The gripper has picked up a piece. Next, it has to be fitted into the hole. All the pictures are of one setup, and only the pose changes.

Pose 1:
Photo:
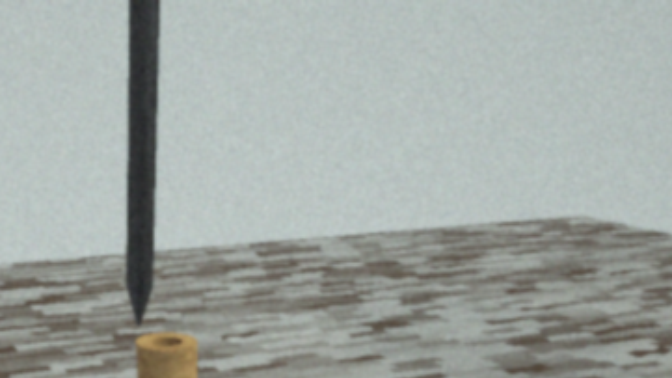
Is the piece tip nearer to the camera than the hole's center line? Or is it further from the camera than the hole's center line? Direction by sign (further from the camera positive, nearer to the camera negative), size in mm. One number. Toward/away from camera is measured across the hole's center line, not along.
-1

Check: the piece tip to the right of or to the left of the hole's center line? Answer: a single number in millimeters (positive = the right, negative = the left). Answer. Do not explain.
-3

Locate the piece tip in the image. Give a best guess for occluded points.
[138, 325]

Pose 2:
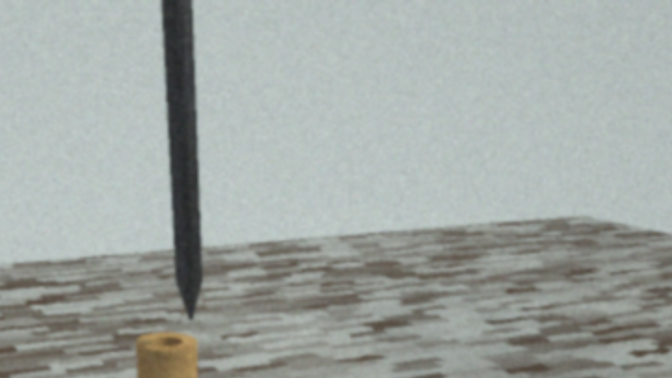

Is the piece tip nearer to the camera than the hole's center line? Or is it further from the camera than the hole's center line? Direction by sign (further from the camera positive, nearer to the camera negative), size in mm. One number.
0

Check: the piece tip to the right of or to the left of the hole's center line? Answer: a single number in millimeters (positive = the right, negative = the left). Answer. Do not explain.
3

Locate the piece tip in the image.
[190, 319]

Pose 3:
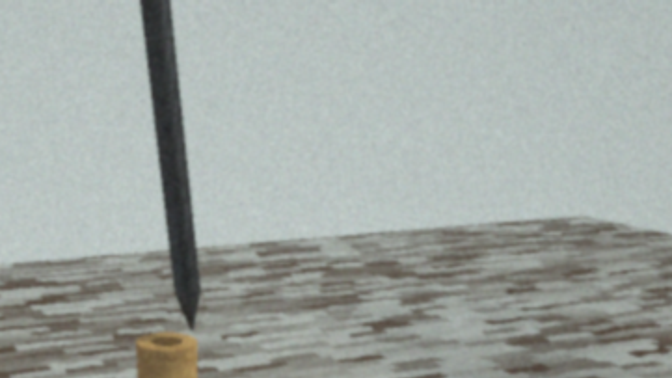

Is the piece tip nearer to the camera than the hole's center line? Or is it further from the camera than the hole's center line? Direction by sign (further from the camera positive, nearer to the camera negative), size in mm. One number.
1

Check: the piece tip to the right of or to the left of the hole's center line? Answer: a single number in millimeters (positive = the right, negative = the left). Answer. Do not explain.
3

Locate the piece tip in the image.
[191, 329]

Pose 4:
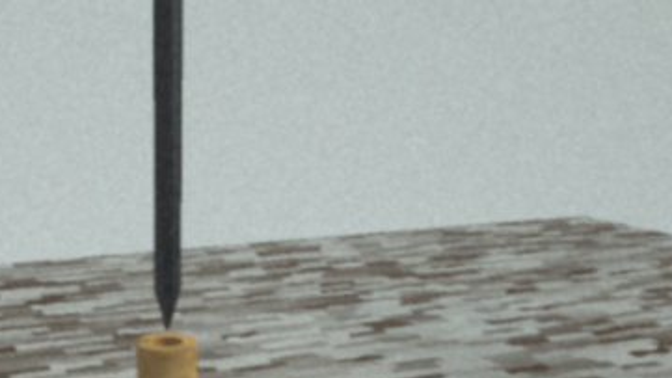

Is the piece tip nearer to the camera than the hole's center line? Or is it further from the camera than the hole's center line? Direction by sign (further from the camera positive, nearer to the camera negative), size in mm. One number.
0

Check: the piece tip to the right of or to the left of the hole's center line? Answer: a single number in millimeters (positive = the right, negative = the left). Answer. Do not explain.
0

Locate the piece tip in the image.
[167, 329]

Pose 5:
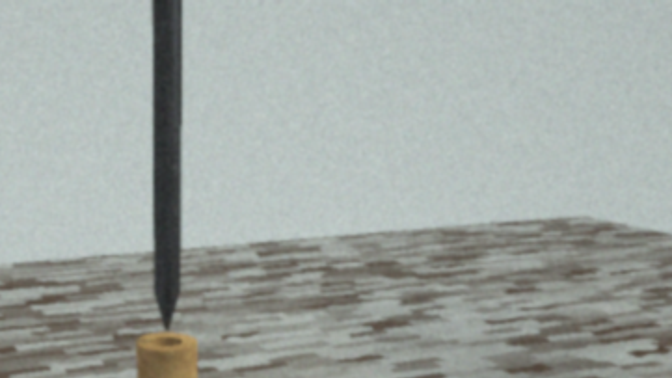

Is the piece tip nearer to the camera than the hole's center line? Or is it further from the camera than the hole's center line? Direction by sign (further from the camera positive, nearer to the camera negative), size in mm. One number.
0

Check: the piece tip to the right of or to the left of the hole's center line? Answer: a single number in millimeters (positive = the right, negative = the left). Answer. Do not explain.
0

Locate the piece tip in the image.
[166, 330]

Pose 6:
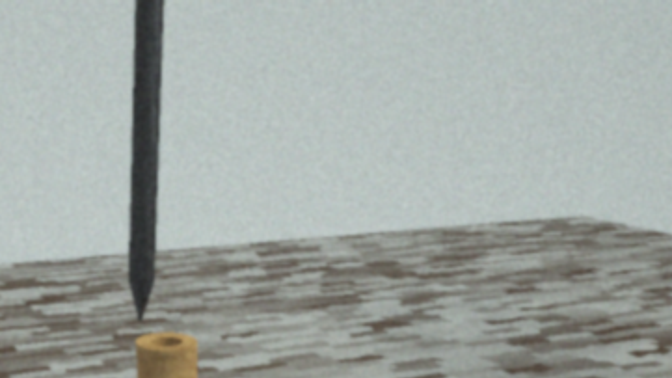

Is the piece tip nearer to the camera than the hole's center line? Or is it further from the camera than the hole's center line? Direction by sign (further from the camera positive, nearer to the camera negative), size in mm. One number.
2

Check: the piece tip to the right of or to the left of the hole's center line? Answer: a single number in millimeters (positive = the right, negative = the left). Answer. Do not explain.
-3

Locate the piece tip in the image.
[140, 320]

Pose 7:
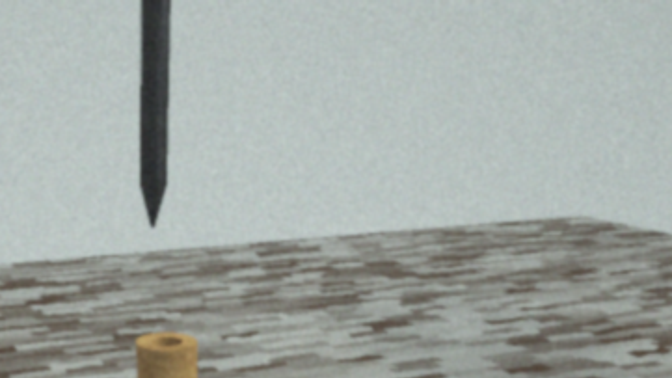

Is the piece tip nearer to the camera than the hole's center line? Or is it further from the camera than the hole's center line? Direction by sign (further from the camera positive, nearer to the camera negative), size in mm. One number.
2

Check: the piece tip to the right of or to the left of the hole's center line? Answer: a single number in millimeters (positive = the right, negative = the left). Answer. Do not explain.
-2

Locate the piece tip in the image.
[152, 227]

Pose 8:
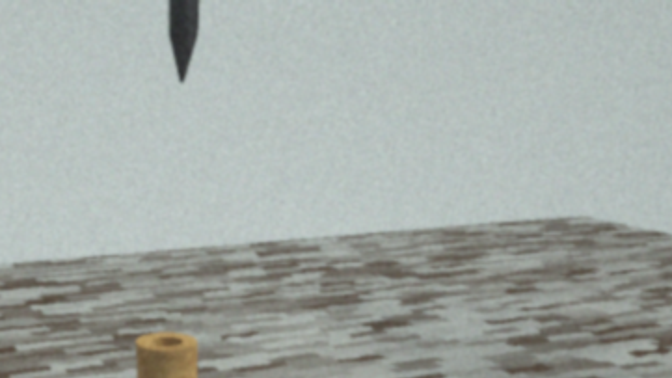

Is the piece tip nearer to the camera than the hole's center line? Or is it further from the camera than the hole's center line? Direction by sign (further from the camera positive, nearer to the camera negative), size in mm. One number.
-1

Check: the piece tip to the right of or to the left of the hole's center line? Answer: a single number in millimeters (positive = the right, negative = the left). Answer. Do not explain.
1

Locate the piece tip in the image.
[181, 82]
